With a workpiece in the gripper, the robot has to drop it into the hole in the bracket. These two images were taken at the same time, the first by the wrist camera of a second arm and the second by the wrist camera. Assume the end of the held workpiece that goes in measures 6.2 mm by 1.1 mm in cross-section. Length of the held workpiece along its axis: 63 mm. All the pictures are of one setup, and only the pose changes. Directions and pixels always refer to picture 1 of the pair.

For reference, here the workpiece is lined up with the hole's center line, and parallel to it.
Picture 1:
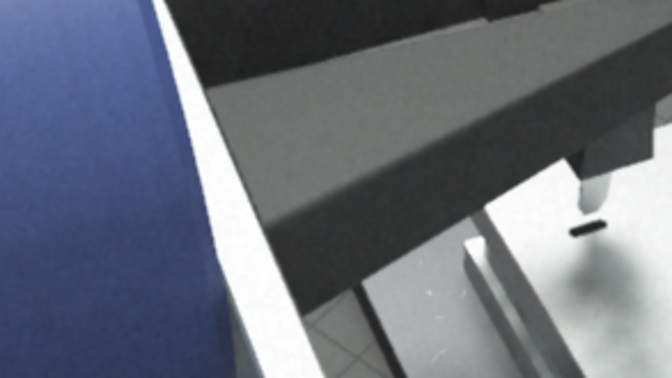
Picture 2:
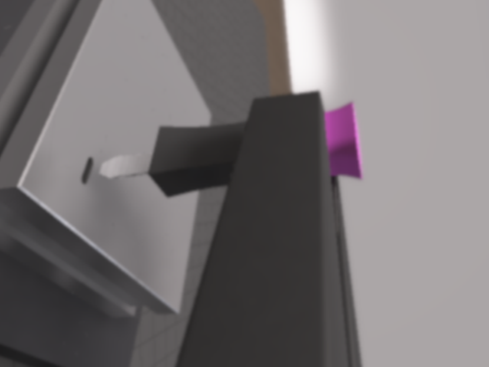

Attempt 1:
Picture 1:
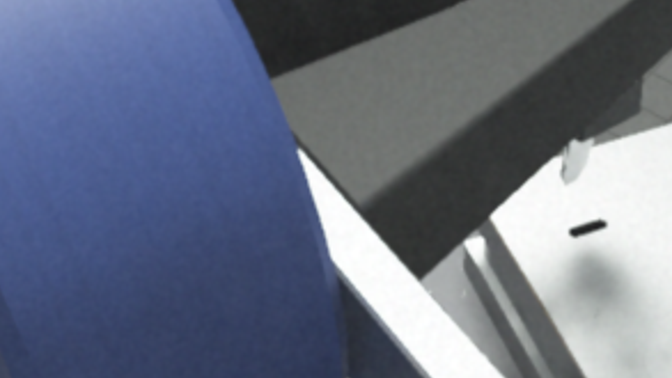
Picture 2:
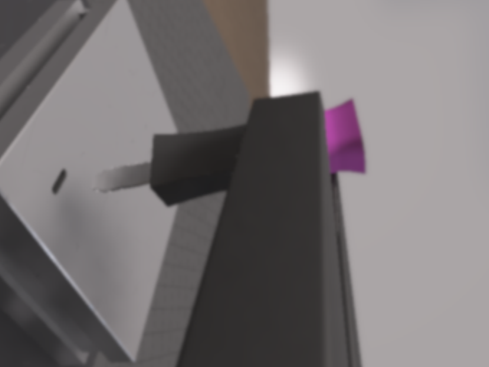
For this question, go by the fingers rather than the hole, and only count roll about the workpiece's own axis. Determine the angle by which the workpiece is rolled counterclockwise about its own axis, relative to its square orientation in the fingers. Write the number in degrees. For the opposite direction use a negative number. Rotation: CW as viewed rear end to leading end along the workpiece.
6
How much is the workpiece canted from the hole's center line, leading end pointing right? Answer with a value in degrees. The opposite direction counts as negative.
-3
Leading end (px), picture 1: (570, 182)
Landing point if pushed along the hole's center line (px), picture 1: (564, 225)

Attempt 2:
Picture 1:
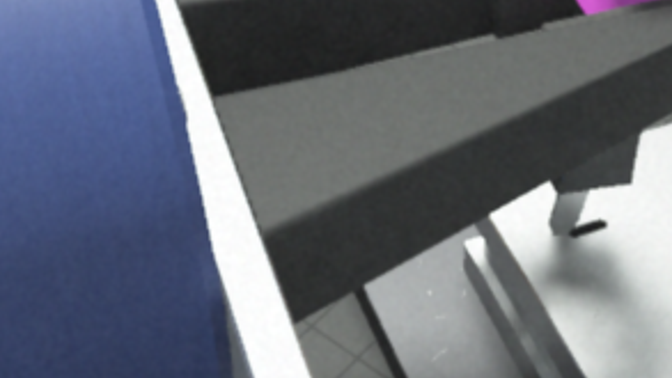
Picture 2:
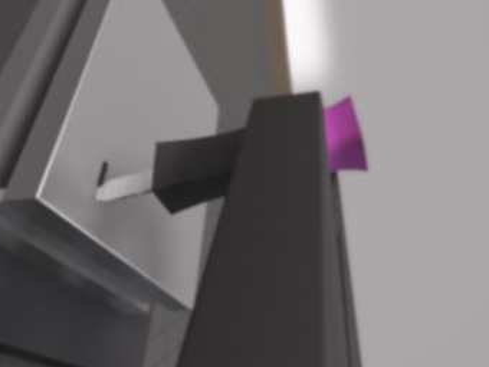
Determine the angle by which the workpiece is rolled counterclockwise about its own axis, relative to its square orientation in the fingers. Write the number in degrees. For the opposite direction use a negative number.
-2
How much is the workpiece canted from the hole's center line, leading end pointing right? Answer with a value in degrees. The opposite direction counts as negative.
-7
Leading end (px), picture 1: (559, 233)
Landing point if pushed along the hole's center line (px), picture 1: (559, 235)

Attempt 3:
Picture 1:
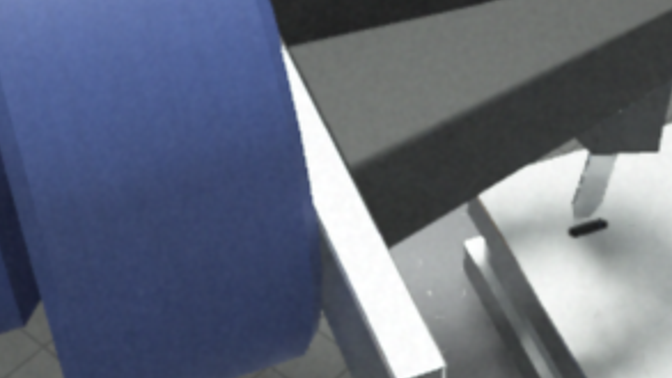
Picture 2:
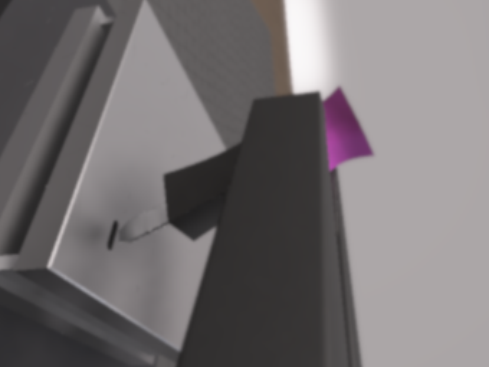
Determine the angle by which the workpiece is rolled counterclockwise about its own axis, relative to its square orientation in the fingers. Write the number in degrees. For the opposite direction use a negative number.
-1
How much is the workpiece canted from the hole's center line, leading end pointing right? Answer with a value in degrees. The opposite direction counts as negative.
-8
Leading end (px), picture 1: (581, 217)
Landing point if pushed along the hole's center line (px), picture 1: (580, 226)

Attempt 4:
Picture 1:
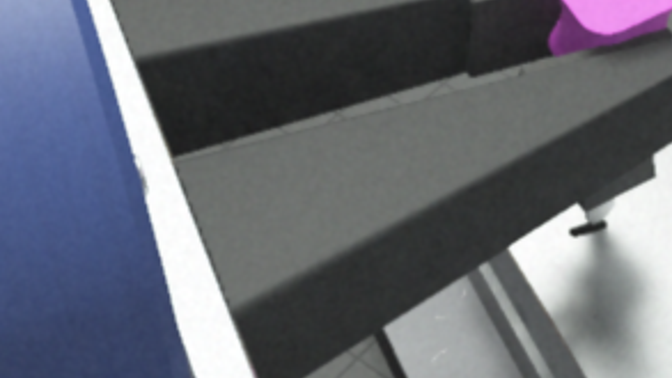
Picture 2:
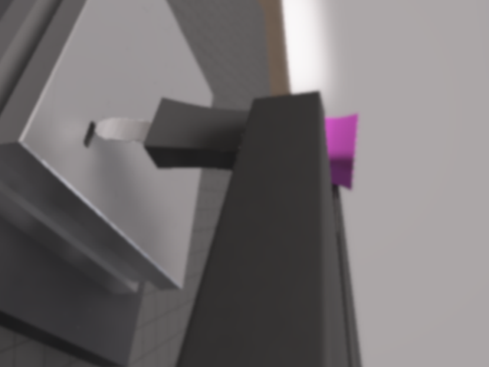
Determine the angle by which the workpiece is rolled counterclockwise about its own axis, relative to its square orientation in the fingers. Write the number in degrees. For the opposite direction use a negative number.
4
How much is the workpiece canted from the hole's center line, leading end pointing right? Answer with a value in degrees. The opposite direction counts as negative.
3
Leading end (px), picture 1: (599, 220)
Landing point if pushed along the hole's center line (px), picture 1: (598, 224)
